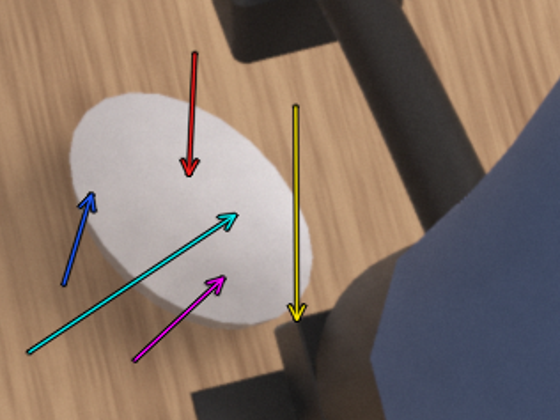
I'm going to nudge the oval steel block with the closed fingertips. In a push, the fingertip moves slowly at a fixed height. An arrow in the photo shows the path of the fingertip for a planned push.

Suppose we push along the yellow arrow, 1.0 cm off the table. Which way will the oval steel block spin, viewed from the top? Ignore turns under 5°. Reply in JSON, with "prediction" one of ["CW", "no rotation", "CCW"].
{"prediction": "CW"}
